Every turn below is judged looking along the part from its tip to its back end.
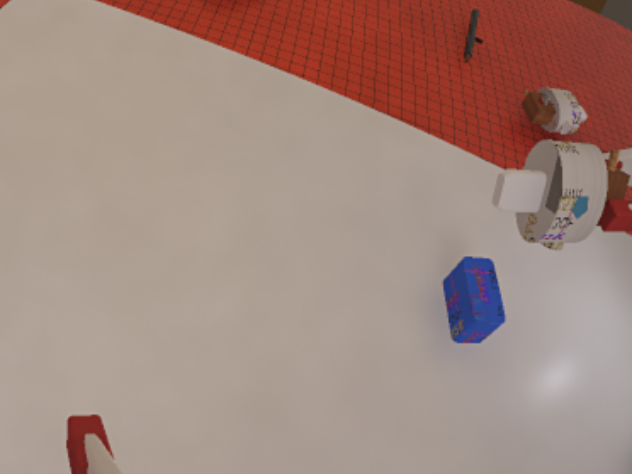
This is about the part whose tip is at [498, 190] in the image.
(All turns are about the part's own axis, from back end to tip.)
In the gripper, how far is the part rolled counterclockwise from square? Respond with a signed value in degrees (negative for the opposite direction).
+26.8
